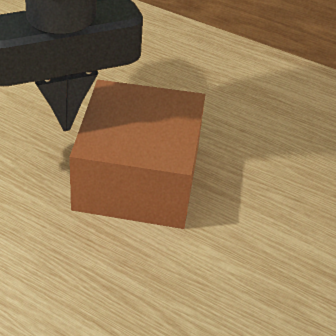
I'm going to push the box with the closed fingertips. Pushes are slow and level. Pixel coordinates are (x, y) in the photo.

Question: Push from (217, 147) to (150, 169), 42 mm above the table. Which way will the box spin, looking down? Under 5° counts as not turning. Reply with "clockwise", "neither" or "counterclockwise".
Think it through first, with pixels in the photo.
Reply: In the photo, it goes mostly left.
The center of mass is at (139, 151). Projected to the push's height, it's at (139, 143).
The push's line passes below the center of mass.
Pushing left, below the center of mass, turns it clockwise.
Answer: clockwise
